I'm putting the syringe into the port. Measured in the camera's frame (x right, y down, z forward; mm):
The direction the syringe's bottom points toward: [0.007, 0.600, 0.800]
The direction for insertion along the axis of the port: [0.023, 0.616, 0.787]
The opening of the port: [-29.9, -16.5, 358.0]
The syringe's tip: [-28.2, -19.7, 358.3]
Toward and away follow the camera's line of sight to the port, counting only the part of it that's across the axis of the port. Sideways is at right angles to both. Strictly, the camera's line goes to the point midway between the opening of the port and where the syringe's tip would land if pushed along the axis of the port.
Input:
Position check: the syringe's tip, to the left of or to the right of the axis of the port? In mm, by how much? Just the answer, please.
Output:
Right, 2 mm

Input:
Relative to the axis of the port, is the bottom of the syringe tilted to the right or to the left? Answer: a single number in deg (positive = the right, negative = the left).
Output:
-1

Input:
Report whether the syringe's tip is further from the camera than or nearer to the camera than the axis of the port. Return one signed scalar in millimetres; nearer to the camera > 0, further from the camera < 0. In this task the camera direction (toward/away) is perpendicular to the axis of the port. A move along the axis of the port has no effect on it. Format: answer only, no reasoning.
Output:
-2

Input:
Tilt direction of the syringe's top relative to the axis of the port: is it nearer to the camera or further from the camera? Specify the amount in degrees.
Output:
Nearer, 1°
